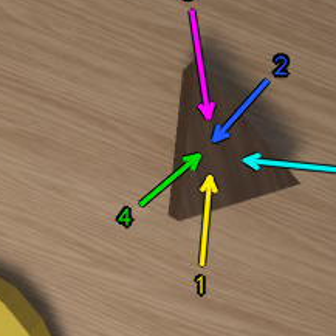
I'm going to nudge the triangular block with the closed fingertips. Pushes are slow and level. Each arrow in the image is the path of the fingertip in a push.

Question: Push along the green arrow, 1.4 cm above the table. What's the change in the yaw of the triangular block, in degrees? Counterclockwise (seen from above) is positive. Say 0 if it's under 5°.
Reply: 0
